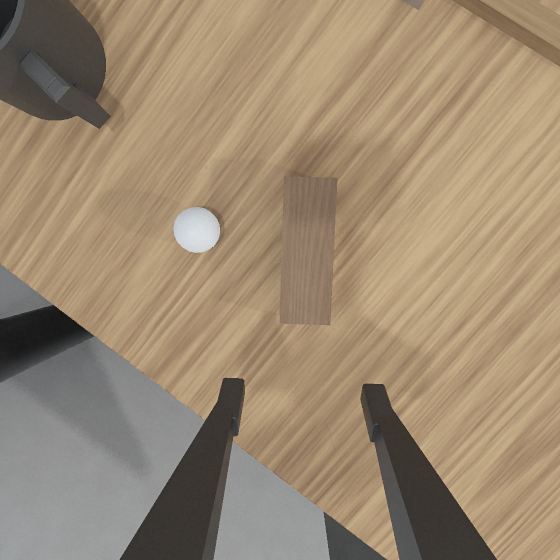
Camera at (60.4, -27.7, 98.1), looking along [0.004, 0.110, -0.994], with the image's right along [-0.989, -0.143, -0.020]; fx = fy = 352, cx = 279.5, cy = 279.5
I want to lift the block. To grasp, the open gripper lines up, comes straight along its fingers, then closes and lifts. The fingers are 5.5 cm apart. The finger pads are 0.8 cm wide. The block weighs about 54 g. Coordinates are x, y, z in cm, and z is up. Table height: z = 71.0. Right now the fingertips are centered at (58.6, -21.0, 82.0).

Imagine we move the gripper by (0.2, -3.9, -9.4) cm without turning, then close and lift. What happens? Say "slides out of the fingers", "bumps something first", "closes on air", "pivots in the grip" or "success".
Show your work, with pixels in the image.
Open fingertips: (264, 282) and (339, 285)
Their height above the table: 1.6 cm
Way in: clear.
The fingers overlap it by 1.1 cm from their tips.
Width at the pads: 3.5 cm
Once gripped, the pads press on it head-on.
Weight: about 54 g
Center of mass: (306, 251)
The pads can hold that.
Answer: success
